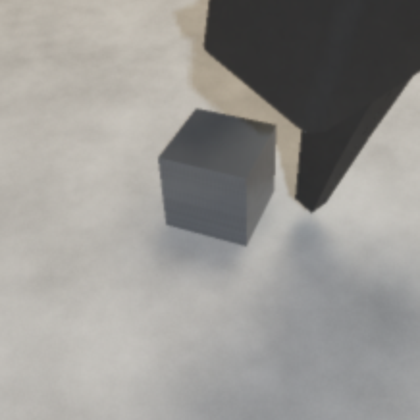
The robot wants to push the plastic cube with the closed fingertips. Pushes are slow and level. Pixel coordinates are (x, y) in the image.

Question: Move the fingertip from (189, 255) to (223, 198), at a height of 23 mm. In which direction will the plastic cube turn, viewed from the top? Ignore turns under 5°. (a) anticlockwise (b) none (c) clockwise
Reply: a
